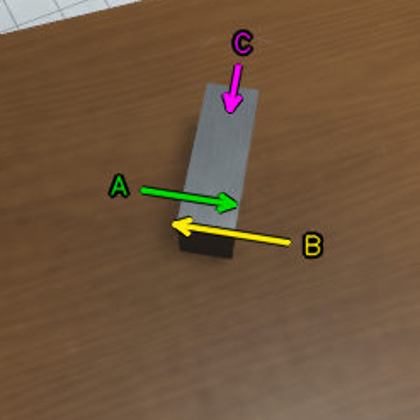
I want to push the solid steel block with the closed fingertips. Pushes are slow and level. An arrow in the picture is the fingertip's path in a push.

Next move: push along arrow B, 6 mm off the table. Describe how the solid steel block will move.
It slides, and turns clockwise by about 40° (seen from above).
